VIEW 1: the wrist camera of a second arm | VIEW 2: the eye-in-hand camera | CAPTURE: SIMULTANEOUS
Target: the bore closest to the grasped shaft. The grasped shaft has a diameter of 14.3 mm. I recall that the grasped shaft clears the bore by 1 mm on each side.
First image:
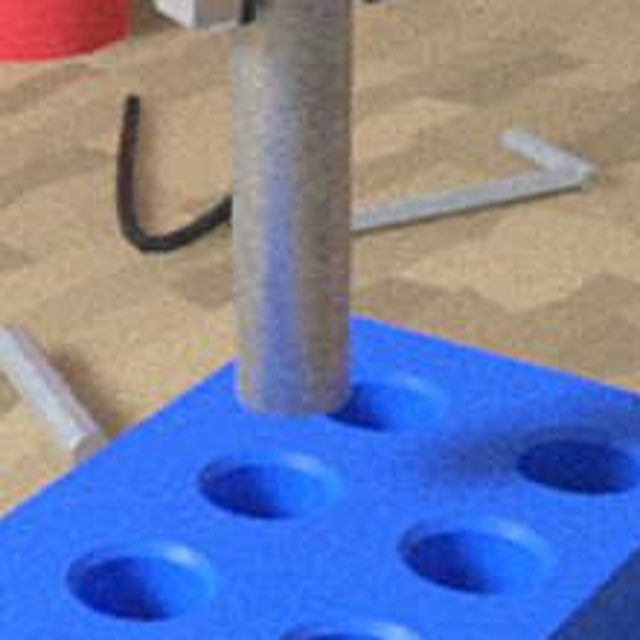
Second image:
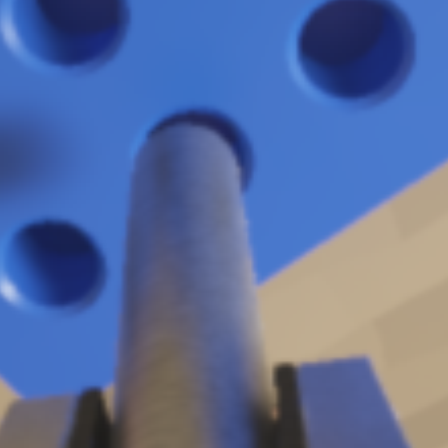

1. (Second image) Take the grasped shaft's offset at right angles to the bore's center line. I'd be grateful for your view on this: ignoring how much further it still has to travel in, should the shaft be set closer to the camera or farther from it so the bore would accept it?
farther
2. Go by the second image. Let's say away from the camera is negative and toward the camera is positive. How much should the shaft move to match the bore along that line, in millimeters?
-5.1 mm
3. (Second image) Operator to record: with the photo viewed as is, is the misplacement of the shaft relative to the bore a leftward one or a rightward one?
Leftward
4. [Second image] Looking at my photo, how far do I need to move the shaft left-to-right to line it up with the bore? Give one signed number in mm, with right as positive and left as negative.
+1.0 mm
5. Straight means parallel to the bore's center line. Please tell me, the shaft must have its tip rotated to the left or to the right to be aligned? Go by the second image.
To the right.
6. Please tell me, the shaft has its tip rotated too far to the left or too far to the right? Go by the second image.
Too far to the left.
